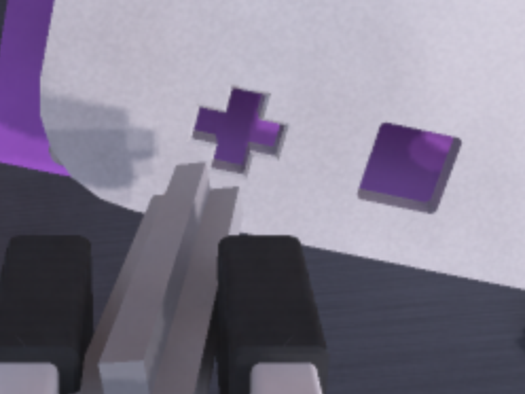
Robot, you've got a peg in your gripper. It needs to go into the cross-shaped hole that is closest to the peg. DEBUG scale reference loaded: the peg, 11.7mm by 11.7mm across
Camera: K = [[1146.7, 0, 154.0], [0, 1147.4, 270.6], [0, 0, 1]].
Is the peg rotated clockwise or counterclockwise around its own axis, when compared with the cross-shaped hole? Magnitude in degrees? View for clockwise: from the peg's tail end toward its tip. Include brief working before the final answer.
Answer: Across its tip, its midline runs from (154, 209) to (241, 200)
Matched to the cross-shaped hole, that would run from (155, 193) to (240, 216)
So it's rolled about 22° counterclockwise
Answer: counterclockwise, 22°
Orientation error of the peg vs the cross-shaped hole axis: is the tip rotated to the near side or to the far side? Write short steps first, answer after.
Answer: Tip at (197, 205)
30 mm back along its center line: (169, 298)
If it were straight, that would be at (206, 320)
The difference has a component of 24.3 px to the near side
At about 7.87 px/mm, that's 24.3 / 7.87 = 3.1 mm
Its tail end leans asin(3.1 / 30) = 6° that way, so its tip points to the far side
Answer: far side
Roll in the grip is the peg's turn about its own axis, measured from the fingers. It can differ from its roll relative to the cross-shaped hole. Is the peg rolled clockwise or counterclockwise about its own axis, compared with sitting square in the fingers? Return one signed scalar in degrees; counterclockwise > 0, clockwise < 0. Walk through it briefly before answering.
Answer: Across its tip, its midline runs from (154, 209) to (241, 200)
Square in the fingers, that would run from (154, 203) to (241, 207)
So it's rolled about 9° counterclockwise
Answer: 9
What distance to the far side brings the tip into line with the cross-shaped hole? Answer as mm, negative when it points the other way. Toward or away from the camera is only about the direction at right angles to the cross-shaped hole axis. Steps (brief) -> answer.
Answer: Tip at (197, 205), cross-shaped hole at (238, 133)
Gap along the axis ≈ 16.3 mm
Pushed straight in, it lands at (194, 157)
Its miss has a component of 18.8 px to the far side
Scale that way ≈ 6.41 px/mm
Offset = 18.8 / 6.41 = 2.9 mm
Answer: -2.9
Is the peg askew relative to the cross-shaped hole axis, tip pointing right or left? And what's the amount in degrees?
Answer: right, 7°
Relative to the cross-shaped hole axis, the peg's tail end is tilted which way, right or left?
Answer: left
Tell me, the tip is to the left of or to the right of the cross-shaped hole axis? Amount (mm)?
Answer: left, 6.8 mm
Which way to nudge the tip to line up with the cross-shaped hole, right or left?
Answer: right
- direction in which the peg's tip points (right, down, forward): [0.14, -0.39, 0.91]
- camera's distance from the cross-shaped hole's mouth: 16.7 cm
